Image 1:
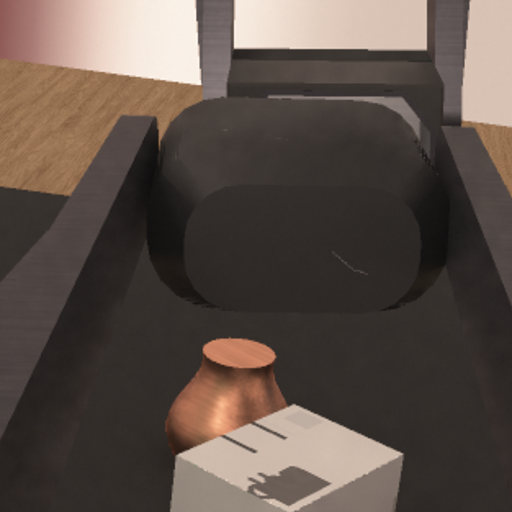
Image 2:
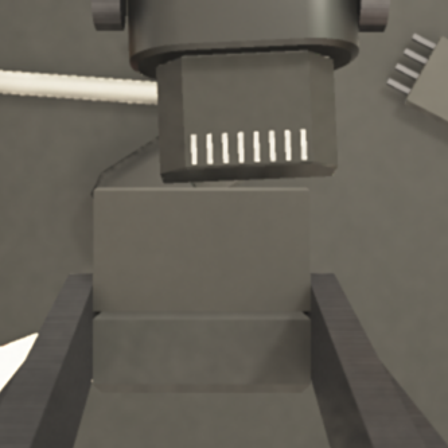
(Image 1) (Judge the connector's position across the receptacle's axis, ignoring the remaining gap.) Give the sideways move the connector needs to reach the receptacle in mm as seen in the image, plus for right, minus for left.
+5.8 mm
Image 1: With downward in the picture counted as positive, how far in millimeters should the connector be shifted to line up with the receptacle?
+0.8 mm
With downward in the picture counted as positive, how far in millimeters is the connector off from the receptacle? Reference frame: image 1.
-0.8 mm
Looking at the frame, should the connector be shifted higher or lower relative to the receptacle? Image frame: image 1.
Lower
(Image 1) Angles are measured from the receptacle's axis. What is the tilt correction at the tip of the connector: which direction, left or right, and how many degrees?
Right, 2°
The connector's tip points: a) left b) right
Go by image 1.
a
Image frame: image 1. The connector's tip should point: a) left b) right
b
